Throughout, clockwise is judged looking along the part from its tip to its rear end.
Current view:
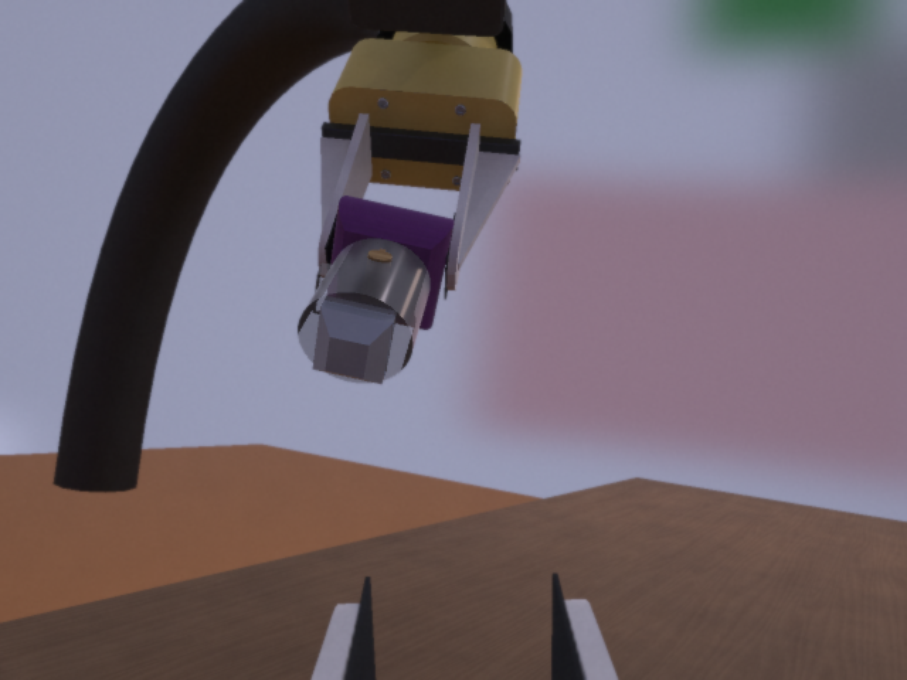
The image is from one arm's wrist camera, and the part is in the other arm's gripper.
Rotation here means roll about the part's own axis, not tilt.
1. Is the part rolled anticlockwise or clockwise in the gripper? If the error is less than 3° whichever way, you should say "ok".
Clockwise
